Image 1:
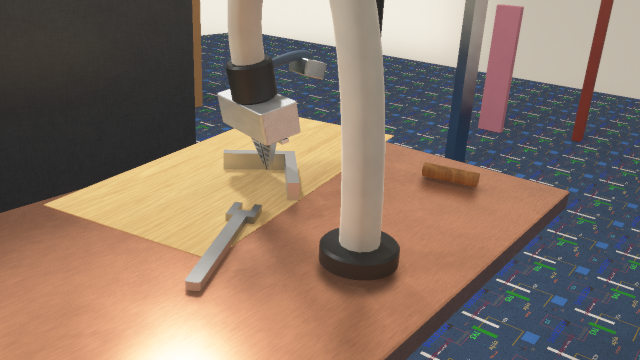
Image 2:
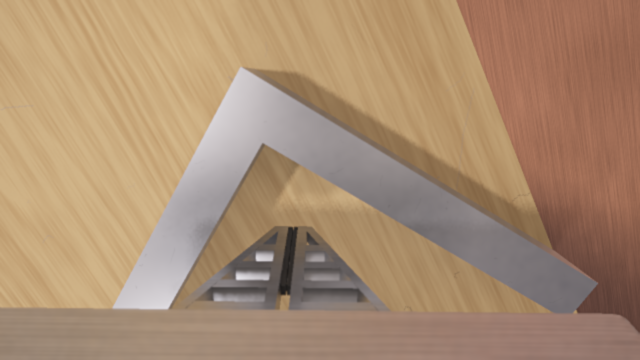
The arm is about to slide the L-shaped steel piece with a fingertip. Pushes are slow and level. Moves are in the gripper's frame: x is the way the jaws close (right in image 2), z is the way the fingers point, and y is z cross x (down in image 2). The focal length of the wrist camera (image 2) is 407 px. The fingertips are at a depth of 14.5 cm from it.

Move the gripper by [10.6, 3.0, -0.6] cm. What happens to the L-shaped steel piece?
It slides along with almost no turn.

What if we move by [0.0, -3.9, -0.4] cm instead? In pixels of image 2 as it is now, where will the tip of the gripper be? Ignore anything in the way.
[289, 131]
